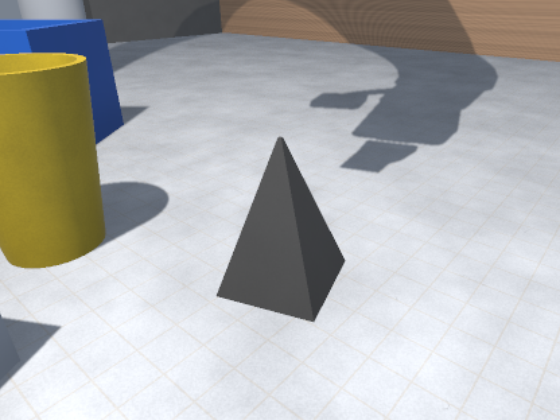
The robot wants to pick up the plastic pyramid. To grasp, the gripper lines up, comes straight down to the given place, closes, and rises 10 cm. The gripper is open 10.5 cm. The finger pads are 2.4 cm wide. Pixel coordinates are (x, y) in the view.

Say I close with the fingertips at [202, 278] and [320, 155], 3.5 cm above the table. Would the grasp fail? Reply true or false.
false
